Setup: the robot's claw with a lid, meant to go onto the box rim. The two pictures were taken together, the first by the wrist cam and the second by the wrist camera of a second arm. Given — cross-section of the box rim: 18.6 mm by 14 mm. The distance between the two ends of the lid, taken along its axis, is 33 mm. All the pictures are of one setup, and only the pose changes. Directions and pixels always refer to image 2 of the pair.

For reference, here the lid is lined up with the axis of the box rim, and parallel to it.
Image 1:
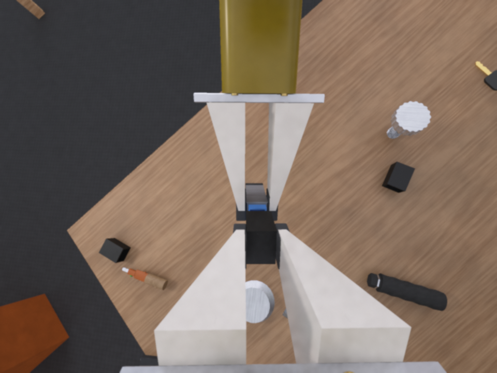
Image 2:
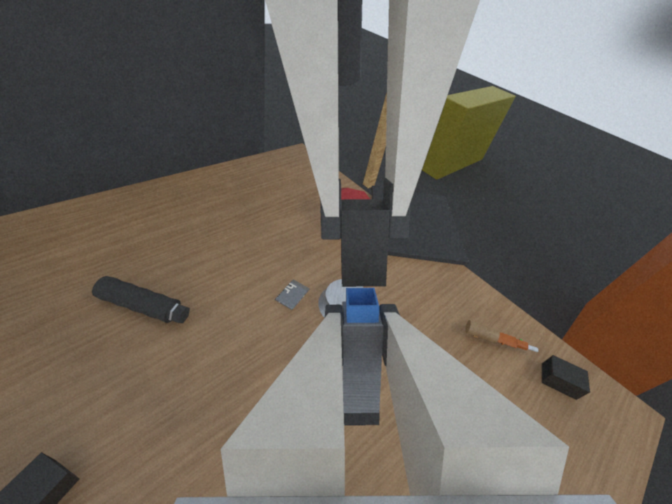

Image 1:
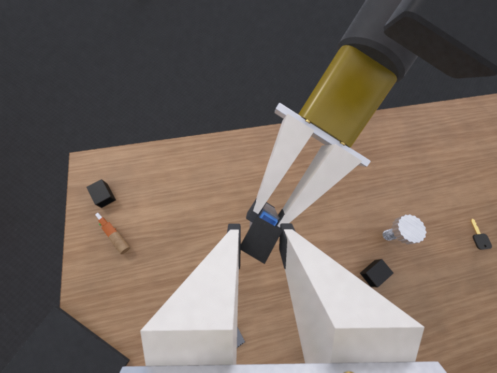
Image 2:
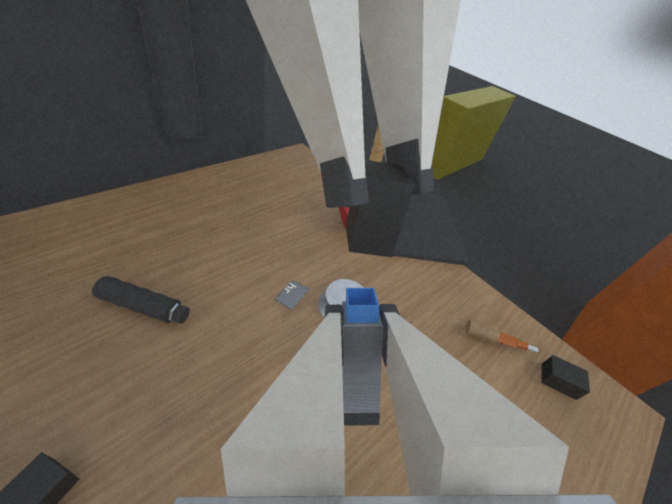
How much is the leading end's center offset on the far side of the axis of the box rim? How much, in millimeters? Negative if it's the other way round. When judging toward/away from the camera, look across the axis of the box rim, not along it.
+4.1
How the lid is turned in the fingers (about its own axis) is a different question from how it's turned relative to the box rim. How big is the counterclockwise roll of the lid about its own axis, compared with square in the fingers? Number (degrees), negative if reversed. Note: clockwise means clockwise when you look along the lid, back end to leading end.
-30
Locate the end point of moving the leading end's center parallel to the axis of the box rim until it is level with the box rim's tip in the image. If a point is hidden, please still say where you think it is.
[366, 292]
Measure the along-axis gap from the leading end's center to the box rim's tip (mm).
25.6 mm

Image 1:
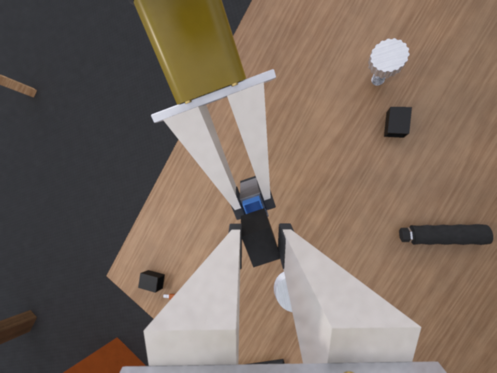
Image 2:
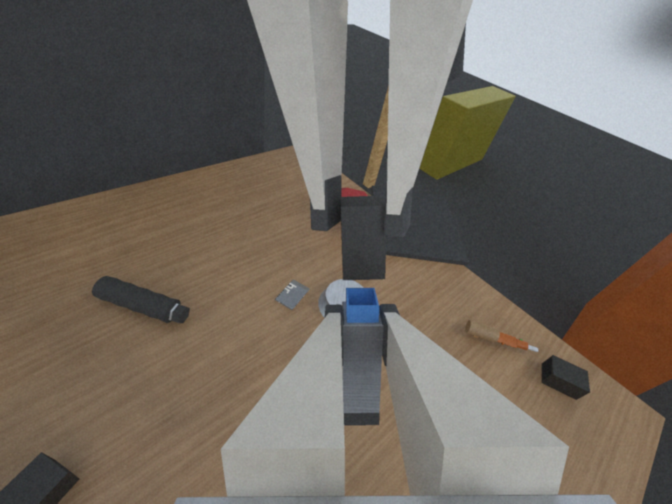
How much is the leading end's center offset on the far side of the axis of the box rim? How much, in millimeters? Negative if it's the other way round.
+6.3
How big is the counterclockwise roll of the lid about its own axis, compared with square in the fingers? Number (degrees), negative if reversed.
+19
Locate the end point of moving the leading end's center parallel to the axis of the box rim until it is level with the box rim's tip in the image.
[361, 290]
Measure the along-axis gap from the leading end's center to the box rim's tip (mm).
10.7 mm

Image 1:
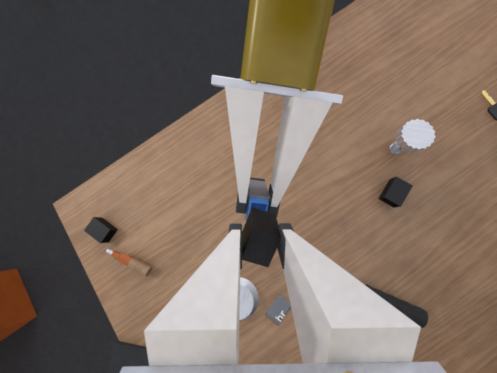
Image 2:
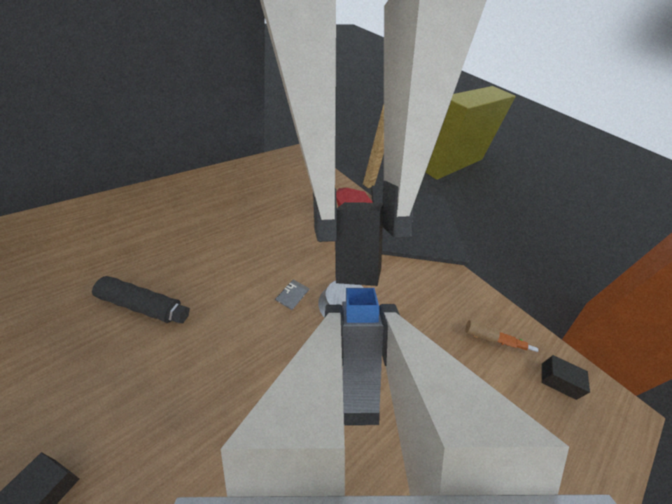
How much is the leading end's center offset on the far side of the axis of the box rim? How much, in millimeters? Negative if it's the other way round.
+4.8
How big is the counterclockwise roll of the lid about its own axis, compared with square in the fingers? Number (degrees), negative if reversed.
-19
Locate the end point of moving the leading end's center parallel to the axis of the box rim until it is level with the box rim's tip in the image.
[359, 291]
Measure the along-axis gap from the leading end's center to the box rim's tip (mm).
8.4 mm

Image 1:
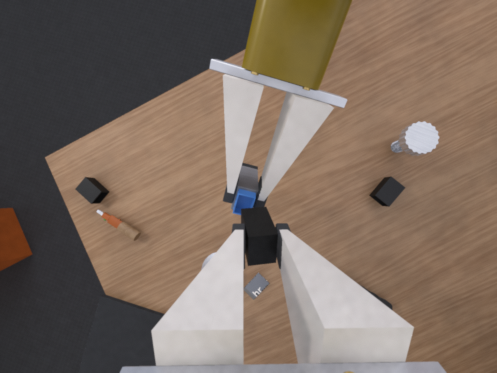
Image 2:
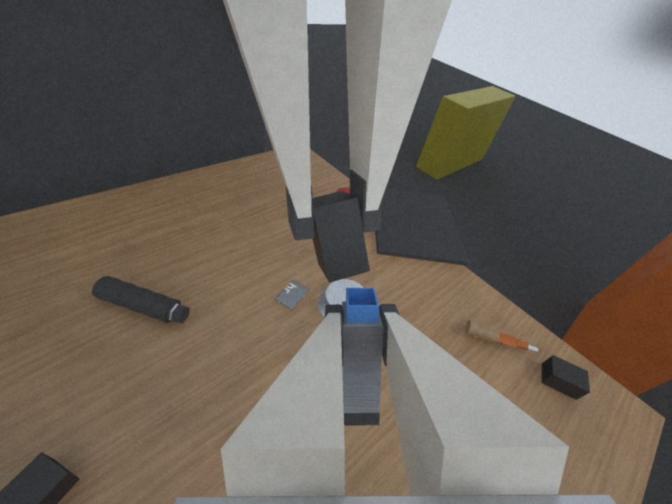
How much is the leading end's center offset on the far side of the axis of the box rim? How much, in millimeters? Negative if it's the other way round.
+3.3
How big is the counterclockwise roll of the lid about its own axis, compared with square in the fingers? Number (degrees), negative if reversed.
0
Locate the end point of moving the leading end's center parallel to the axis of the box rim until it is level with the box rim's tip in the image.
[342, 293]
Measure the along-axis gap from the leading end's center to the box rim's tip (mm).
12.8 mm

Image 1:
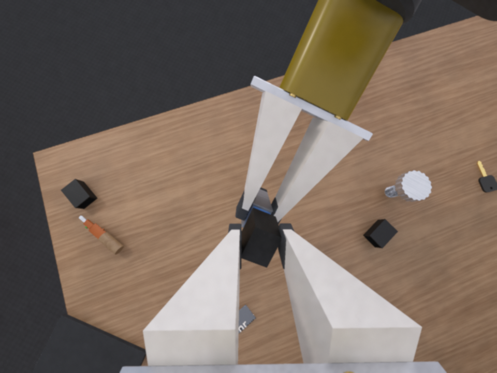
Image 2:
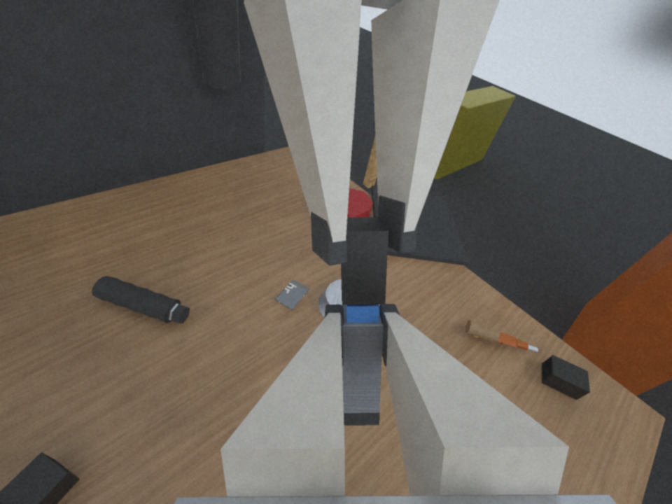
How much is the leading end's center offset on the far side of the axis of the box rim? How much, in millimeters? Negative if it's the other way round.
-0.2
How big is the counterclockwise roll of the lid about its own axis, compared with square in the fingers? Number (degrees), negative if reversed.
-24
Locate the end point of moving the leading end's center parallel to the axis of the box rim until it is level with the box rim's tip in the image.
[361, 296]
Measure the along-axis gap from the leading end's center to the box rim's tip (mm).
2.2 mm
